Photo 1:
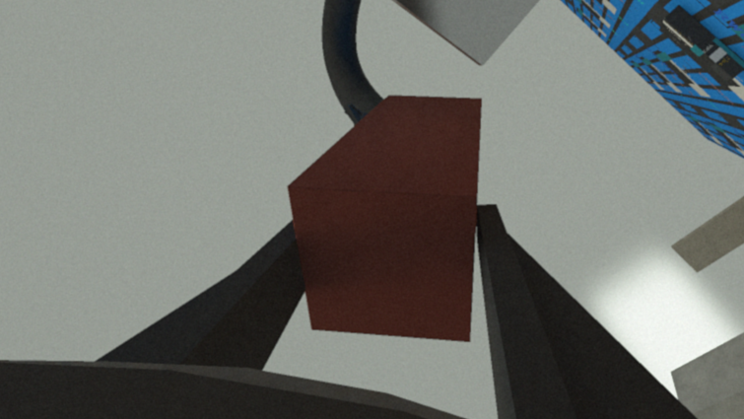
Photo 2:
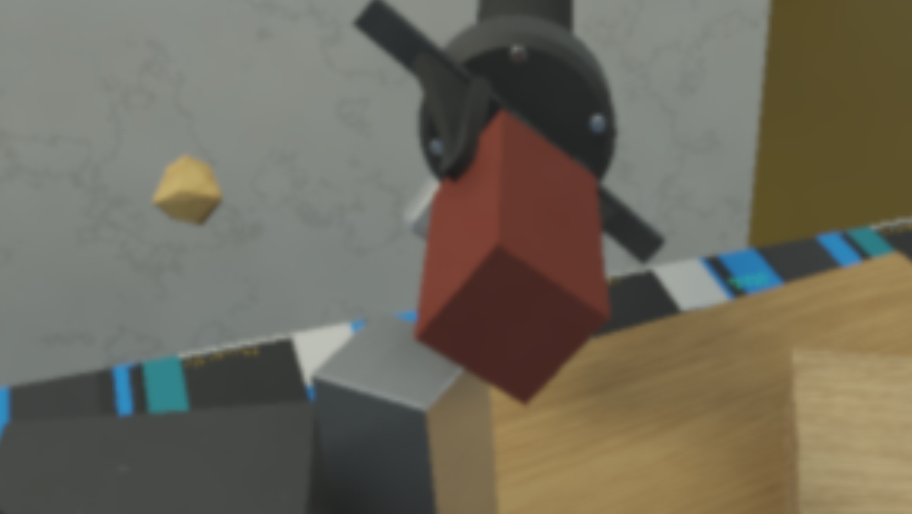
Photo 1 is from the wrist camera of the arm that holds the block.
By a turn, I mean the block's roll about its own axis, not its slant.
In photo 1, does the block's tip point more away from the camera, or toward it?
away

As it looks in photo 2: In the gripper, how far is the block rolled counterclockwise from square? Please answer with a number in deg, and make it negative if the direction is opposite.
3

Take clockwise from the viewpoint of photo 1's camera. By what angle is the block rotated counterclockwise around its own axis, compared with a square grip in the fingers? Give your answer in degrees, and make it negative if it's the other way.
-3

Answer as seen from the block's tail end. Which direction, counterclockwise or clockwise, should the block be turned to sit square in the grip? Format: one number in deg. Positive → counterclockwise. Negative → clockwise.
3

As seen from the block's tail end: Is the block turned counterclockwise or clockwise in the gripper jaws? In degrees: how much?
clockwise, 3°
